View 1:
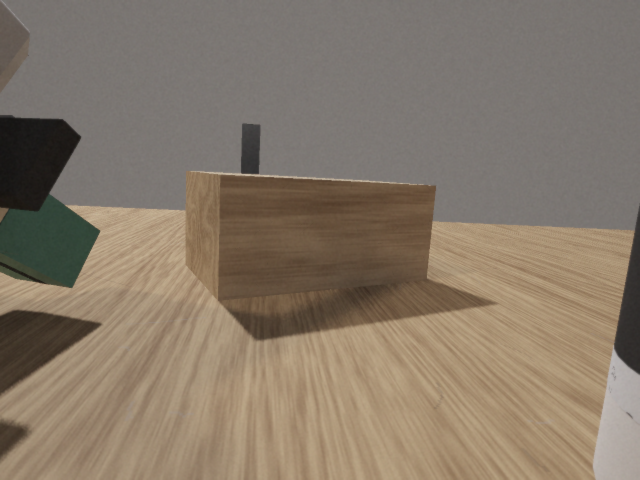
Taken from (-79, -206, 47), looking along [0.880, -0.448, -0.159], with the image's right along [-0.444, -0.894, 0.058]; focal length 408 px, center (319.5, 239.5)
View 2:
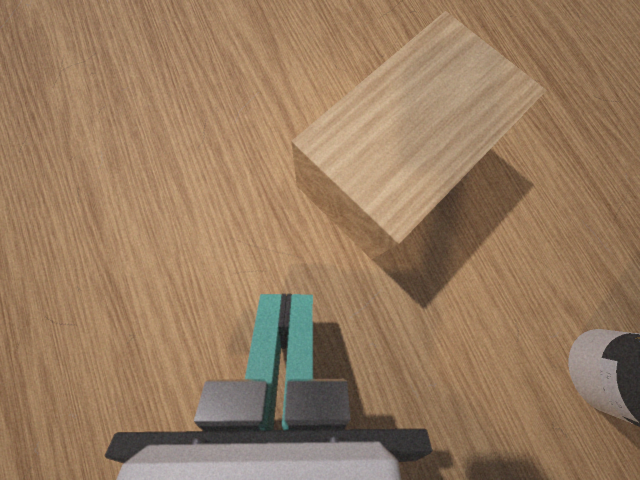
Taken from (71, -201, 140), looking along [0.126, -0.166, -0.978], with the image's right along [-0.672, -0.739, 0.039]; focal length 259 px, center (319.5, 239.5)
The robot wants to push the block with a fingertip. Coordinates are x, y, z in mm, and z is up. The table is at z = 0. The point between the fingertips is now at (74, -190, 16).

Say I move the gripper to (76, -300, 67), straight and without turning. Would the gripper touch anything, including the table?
Yes.

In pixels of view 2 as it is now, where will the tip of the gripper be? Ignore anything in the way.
(516, 84)

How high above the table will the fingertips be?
67 mm
